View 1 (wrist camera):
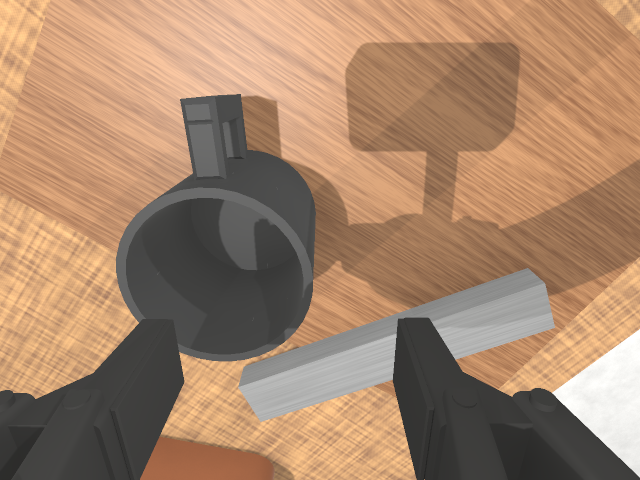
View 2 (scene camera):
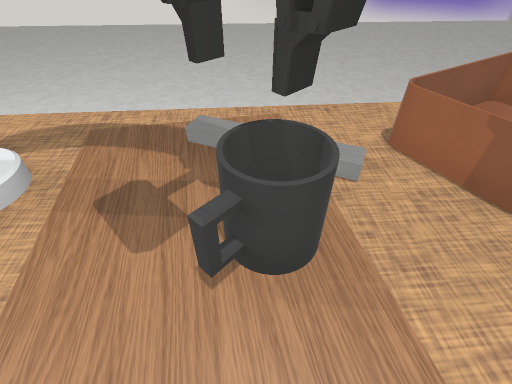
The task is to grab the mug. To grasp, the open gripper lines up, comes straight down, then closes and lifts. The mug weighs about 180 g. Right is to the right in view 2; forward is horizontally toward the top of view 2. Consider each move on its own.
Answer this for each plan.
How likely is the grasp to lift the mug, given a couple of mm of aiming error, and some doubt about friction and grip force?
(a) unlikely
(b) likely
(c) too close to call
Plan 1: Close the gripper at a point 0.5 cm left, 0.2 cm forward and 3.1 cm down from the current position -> a
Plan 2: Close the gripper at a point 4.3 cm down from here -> b
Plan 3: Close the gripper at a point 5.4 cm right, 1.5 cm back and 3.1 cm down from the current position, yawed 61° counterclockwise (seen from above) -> a
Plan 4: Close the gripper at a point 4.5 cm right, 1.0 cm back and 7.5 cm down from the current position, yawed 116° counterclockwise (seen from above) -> a
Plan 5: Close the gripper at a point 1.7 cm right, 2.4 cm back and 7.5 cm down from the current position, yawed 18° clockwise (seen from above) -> a
